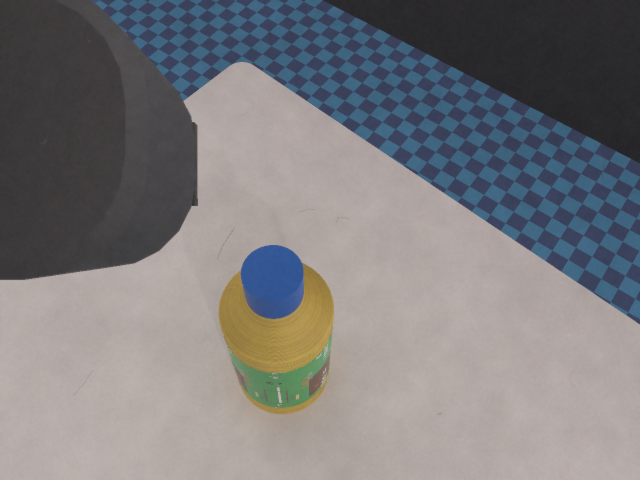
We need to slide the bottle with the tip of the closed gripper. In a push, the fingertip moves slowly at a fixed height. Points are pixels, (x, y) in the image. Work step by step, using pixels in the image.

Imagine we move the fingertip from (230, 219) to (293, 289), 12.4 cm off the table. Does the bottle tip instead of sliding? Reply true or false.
Center of mass: (279, 336)
The push is 12.4 cm up, and the edge of the base is 2.9 cm past the center of mass.
Tipping takes table friction over about 0.2, and most tables have more.
Answer: true
